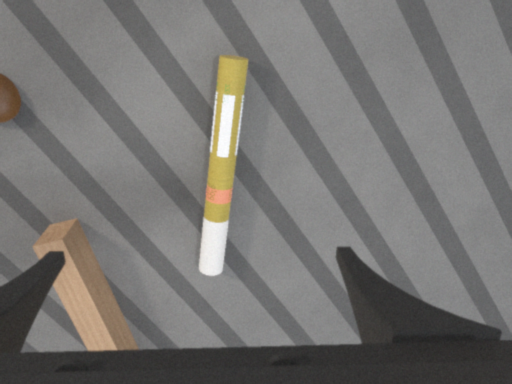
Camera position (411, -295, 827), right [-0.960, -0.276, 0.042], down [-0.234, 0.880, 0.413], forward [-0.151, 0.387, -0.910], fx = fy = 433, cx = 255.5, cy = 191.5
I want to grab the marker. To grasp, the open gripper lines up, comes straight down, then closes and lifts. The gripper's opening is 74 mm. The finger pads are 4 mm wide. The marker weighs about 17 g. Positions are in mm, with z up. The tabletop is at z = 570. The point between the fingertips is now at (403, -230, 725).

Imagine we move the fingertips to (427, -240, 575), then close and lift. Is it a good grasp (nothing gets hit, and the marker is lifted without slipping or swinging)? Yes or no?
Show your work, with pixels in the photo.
Open fingertips: (118, 87) and (248, 87)
Their height above the table: 5 mm
Way in: clear.
The fingers overlap it by 11 mm from their tips.
Width at the pads: 16 mm
Once gripped, the pads press on it about 10° from head-on.
Weight: about 17 g
Center of mass: (221, 174), 53 mm horizontally from the middle of where it's gripped
The pads can hold that.
Answer: Yes
